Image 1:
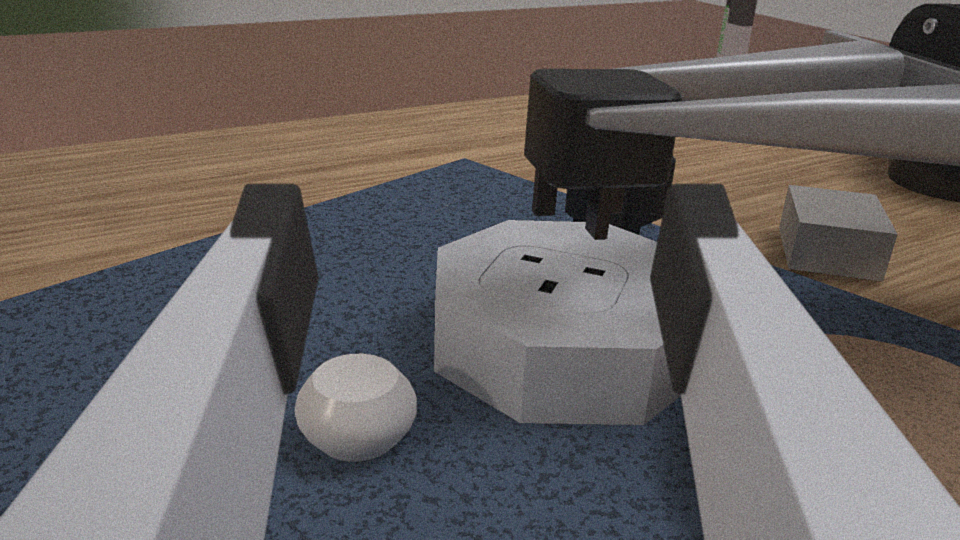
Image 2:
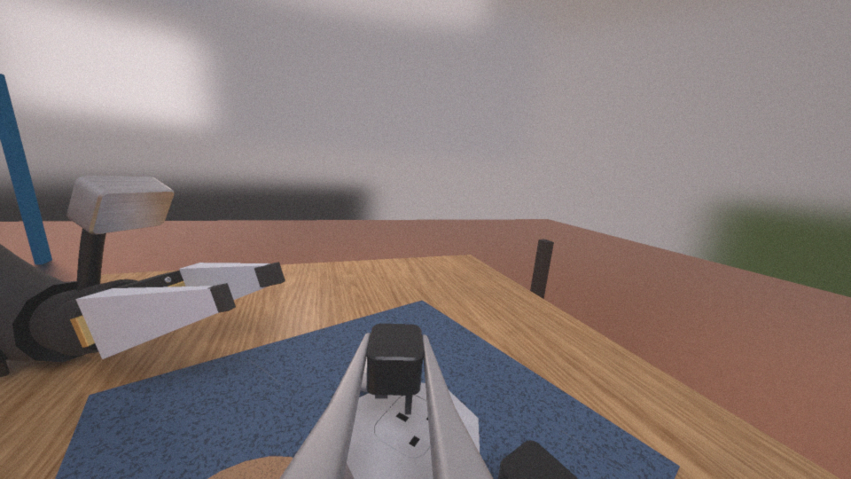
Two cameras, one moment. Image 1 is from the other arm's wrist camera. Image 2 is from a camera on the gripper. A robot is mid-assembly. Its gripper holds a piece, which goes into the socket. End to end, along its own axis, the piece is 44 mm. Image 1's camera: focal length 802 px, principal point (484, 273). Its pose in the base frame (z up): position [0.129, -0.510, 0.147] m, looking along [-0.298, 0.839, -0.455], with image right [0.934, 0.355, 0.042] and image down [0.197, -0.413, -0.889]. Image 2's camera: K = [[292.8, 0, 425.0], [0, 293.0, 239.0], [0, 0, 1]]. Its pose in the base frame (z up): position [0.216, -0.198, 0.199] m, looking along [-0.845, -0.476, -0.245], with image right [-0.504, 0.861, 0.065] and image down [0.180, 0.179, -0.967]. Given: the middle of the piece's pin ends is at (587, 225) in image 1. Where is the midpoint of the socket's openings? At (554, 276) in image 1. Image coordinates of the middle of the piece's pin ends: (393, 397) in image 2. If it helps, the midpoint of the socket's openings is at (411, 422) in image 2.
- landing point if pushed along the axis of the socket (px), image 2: (391, 427)

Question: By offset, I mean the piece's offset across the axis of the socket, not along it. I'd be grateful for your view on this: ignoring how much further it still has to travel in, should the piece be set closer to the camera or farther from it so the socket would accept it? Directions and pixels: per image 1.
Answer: farther

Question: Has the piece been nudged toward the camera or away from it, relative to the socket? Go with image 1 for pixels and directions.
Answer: Toward it
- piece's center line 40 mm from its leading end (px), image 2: (396, 343)

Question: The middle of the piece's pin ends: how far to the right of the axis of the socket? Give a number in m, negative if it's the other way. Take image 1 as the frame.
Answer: 0.008
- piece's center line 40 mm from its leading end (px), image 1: (603, 93)
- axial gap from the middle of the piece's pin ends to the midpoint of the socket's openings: 0.024 m

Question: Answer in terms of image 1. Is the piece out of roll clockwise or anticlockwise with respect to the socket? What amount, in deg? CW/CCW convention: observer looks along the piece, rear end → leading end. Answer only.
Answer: anticlockwise, 34 deg
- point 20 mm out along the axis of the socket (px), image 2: (412, 397)
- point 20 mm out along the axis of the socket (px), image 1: (559, 220)
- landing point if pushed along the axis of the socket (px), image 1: (579, 295)
